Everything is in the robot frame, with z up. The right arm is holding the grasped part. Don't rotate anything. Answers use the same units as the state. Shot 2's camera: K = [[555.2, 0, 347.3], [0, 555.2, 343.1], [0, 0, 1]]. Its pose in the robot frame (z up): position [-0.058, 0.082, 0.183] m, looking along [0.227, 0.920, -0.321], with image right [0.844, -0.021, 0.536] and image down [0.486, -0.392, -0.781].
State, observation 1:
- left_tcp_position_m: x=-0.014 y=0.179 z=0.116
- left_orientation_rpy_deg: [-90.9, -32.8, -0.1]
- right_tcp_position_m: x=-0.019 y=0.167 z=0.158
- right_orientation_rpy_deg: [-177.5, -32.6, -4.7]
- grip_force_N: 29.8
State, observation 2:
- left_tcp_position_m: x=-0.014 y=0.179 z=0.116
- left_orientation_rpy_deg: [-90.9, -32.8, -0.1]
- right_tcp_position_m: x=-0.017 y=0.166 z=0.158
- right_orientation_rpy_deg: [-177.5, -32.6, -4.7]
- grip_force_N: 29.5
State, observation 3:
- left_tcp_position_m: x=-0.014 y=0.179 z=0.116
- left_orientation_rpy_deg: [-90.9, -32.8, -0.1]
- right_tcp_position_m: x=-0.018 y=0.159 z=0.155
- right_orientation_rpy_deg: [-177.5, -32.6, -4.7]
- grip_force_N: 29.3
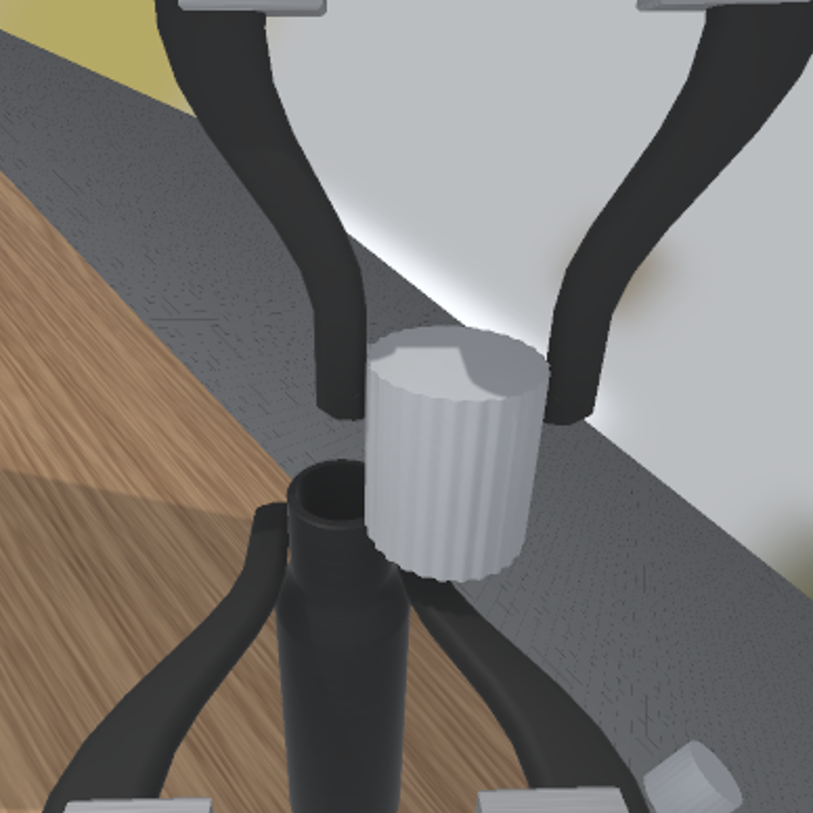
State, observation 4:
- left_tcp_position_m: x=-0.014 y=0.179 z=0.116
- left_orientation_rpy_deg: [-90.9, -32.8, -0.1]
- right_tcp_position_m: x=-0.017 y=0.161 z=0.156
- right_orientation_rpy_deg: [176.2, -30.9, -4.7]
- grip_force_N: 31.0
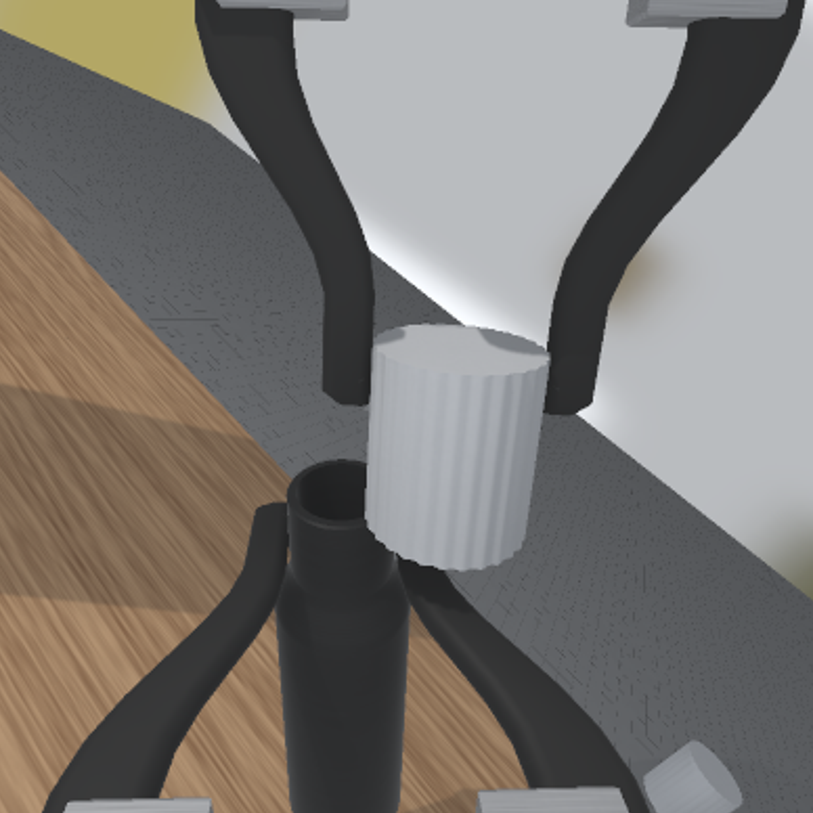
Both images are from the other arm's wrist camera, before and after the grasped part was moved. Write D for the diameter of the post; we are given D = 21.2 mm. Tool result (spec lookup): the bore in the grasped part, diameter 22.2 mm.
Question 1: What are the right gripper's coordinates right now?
x=-0.017 y=0.161 z=0.156
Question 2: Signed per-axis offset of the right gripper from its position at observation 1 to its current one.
x=0.002 y=-0.006 z=-0.002
